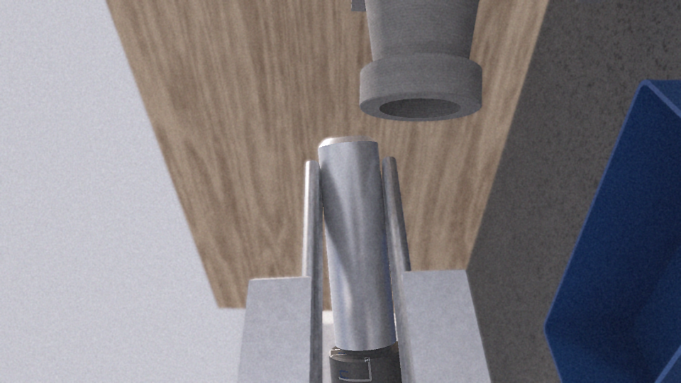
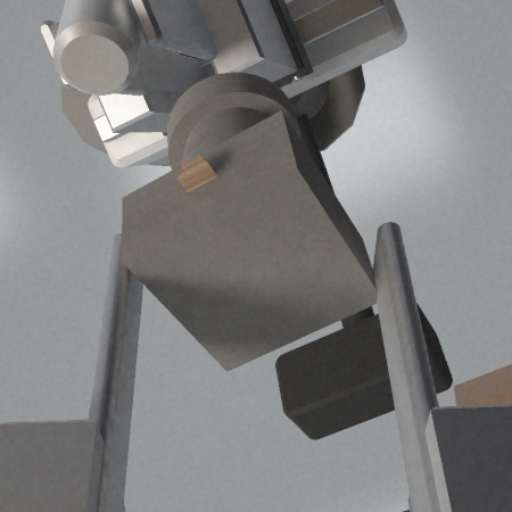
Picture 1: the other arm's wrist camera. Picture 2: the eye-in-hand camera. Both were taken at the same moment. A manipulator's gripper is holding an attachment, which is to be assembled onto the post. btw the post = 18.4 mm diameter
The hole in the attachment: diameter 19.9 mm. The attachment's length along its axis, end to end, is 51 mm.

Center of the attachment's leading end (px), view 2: [232, 130]
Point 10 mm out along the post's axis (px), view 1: [344, 107]
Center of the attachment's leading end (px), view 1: [419, 108]
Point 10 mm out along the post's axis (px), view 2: [89, 92]
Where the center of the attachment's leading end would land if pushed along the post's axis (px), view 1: [420, 116]
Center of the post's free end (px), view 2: [95, 64]
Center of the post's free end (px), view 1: [347, 139]
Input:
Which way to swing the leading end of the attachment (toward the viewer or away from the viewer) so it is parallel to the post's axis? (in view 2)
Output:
Toward
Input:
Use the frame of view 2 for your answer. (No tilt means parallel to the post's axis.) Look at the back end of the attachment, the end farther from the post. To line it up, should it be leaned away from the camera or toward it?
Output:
Away
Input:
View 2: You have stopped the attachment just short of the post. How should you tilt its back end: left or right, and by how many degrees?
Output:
Left, 4°
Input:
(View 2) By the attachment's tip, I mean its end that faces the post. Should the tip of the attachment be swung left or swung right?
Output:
It should be swung right.
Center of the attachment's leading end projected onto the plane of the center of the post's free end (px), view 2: [232, 125]
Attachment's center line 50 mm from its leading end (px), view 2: [257, 278]
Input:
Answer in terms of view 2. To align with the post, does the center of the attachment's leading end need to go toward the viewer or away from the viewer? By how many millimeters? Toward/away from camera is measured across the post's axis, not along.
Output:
Toward, 12.2 mm
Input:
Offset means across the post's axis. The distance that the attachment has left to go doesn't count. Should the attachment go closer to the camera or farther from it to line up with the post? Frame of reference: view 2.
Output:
Closer
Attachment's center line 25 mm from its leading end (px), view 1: [421, 10]
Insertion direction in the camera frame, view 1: [0.09, 1.00, -0.04]
